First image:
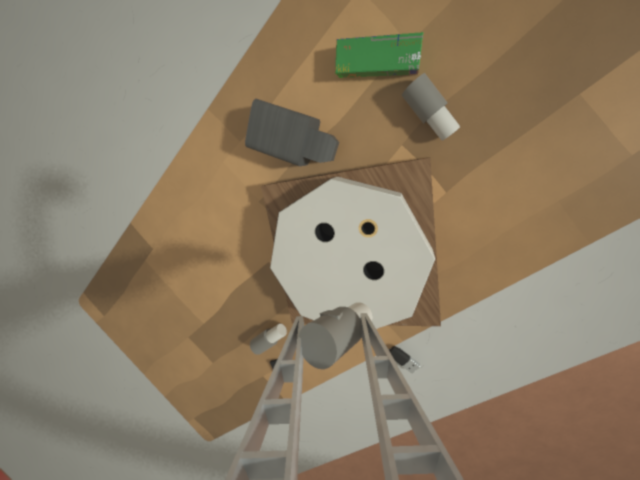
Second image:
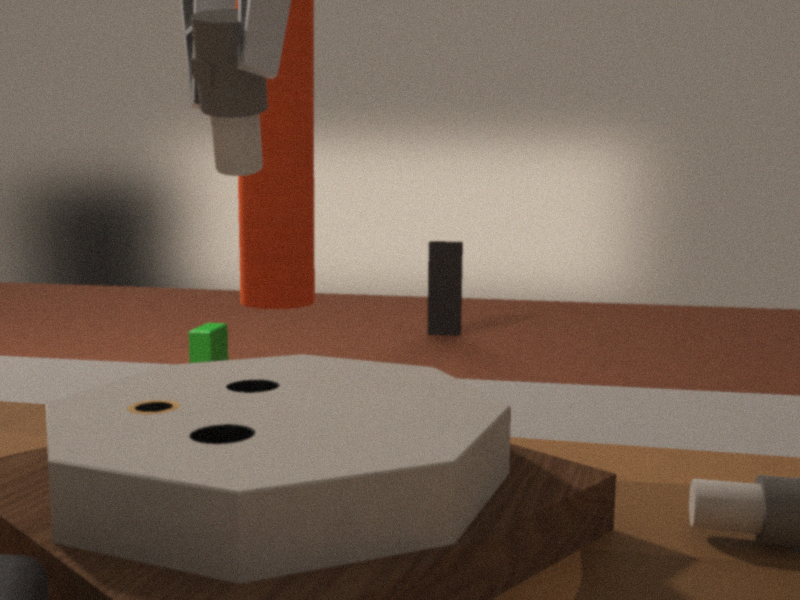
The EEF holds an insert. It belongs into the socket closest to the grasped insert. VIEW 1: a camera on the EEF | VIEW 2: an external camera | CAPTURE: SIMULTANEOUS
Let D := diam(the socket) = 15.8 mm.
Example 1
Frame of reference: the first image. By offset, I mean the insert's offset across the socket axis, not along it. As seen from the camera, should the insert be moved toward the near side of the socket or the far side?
far
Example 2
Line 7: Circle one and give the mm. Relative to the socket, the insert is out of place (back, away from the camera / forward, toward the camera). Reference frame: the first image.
Forward, toward the camera, 3.1 mm
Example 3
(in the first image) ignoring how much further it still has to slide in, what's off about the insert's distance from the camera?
it's too close
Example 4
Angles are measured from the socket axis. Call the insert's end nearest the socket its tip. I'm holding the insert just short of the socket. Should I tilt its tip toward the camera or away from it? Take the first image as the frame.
Toward the camera.
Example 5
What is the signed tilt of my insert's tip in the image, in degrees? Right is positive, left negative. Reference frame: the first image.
18°
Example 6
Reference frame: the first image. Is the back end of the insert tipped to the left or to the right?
left
